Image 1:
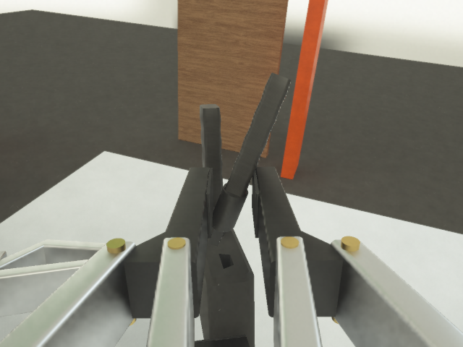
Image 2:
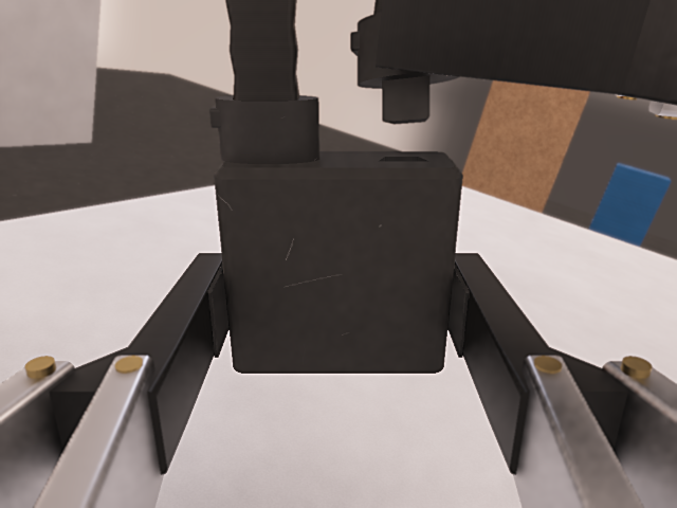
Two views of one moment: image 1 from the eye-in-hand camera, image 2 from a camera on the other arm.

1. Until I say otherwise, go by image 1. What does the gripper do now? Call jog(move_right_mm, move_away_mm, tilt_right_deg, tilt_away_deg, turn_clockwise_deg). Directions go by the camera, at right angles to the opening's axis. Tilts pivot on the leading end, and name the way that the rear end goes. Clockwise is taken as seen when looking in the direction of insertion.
jog(4.4, 0.8, -23, -4, -21)
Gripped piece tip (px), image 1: (215, 241)
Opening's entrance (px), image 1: (226, 260)
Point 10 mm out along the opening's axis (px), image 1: (225, 239)
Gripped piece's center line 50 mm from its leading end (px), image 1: (261, 127)
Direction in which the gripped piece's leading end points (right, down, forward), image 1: [-0.36, 0.91, 0.22]
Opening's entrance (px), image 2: (402, 158)
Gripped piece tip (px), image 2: (407, 121)
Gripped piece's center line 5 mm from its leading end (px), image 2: (407, 99)
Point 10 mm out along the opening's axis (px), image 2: (404, 116)
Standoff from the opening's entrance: 9.7 mm
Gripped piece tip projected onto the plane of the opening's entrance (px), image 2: (405, 163)
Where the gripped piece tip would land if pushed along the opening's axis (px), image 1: (216, 261)
